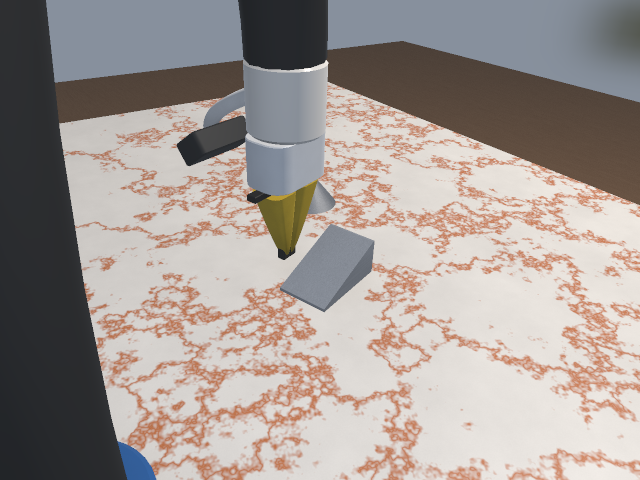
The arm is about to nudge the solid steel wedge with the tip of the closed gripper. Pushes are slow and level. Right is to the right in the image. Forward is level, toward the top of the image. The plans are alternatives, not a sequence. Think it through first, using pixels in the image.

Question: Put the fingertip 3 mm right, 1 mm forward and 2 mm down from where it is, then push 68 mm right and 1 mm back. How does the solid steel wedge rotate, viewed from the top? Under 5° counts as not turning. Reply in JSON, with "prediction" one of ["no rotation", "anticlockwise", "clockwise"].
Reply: Center of mass: [334, 264]
Path: [289, 255] to [361, 258]
Looking along the push, its line passes 22 mm left of the center of mass.
Pushing on the left turns it clockwise.
Answer: {"prediction": "clockwise"}

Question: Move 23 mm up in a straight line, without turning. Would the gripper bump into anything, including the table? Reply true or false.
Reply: Path of the gripper's tip: [286, 255] to [286, 234]
Height above the table: 6 mm to 29 mm
Nothing is in the way.
Answer: false

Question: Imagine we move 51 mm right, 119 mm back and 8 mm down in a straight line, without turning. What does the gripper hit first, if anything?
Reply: Path of the gripper's tip: [286, 255] to [345, 354]
Height above the table: 6 mm to -2 mm
After 21 mm, a finger hits the solid steel wedge at [306, 254].
Answer: The solid steel wedge

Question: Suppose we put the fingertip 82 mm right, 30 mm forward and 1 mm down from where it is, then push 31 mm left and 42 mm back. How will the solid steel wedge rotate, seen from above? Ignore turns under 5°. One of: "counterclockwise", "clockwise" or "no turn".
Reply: Center of mass: [334, 264]
Path: [371, 241] to [341, 264]
The line of the push goes through the center of mass.
That leaves almost no lever to turn it.
Answer: no turn

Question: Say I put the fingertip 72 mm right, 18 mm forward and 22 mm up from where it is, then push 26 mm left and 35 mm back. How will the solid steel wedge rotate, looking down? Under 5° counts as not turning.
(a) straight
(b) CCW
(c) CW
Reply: Center of mass: [334, 264]
Path: [363, 227] to [337, 246]
Looking along the push, its line passes 1 mm right of the center of mass.
That leaves almost no lever to turn it.
Answer: a
